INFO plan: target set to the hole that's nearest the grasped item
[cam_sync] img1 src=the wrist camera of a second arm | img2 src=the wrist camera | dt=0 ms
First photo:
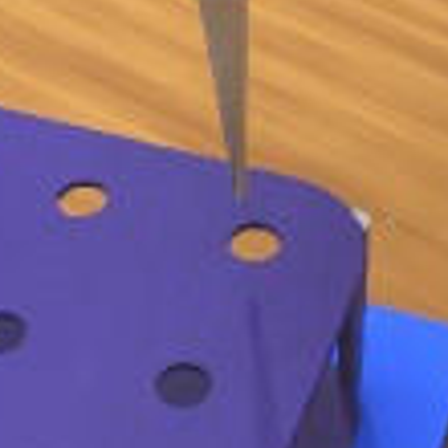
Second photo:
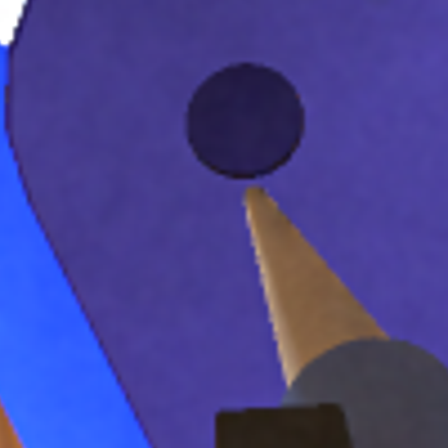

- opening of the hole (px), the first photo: (254,241)
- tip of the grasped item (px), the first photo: (240,196)
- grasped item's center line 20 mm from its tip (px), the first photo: (233,110)
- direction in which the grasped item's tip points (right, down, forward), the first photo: [0.06, 0.62, 0.79]
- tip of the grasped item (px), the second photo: (254,195)
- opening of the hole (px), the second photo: (245,121)
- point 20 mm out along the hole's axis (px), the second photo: (273,198)
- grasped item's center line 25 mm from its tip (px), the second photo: (308,303)
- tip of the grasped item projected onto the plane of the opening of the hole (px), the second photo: (242,162)
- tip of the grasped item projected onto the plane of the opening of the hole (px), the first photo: (242,231)
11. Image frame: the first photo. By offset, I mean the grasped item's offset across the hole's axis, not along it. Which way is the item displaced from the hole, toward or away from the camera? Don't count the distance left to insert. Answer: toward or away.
away
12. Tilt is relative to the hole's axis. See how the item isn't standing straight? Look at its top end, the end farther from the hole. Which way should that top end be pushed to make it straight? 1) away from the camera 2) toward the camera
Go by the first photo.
1
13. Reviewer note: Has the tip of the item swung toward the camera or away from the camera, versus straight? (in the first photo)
The tip has swung 2° away from the camera.
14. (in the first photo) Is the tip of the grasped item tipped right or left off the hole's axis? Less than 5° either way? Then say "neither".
neither
